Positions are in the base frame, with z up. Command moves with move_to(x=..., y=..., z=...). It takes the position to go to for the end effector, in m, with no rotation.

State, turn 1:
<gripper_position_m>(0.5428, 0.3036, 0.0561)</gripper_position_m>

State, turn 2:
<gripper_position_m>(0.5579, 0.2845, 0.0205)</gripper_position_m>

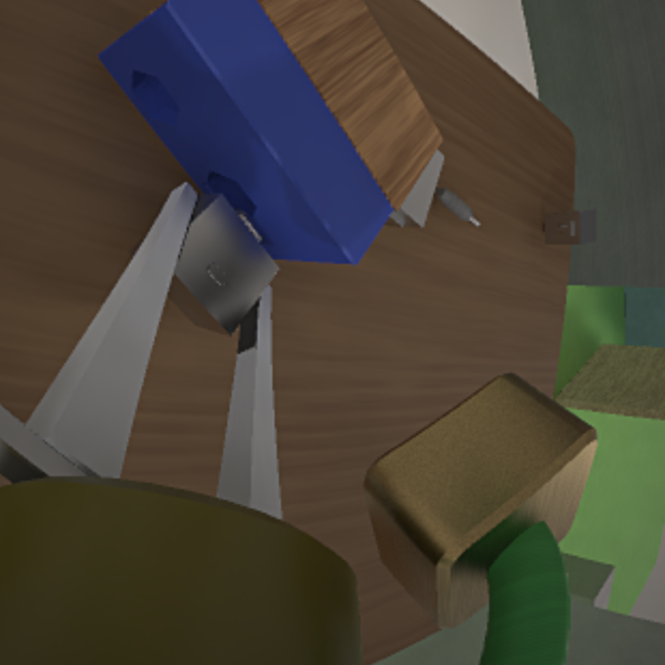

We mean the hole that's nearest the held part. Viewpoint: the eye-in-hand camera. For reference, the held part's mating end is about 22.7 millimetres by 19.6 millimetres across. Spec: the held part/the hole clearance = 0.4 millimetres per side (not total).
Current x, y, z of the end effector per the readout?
(0.5579, 0.2845, 0.0205)
